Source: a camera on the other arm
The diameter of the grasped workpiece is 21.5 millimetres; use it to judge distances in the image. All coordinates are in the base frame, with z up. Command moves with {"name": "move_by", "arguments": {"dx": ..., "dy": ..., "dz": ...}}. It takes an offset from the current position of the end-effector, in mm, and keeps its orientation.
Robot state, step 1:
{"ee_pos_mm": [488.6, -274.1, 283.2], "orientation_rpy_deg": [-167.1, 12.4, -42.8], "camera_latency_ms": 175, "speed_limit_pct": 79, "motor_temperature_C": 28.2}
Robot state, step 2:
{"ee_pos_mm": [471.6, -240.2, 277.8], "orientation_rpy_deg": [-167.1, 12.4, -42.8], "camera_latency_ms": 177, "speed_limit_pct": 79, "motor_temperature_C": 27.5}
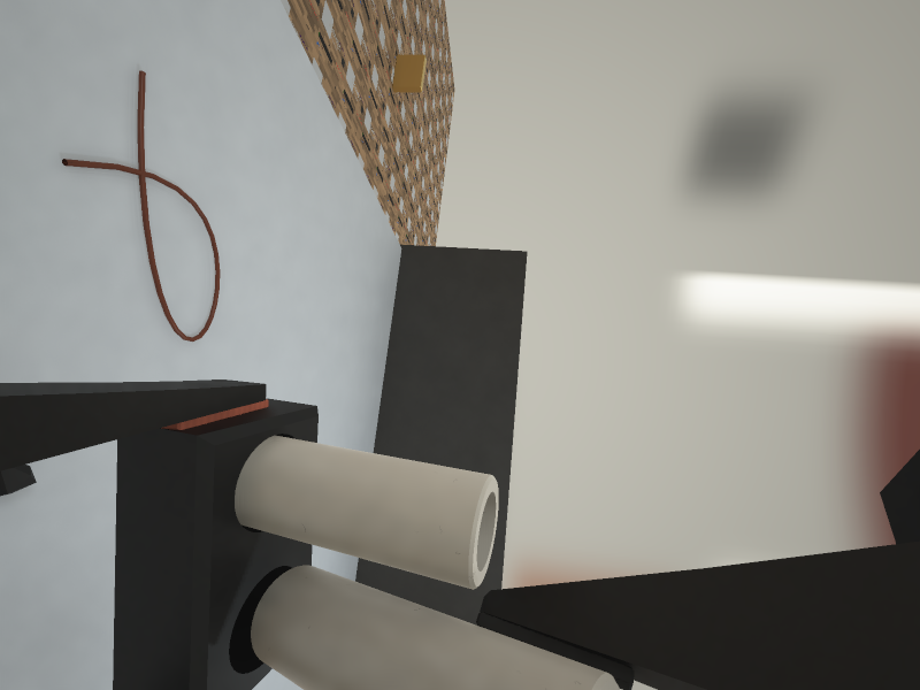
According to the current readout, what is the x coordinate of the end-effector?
471.6
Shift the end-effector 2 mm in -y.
{"name": "move_by", "arguments": {"dx": 0.0, "dy": -2.0, "dz": 0.0}}
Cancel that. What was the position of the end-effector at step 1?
[488.6, -274.1, 283.2]
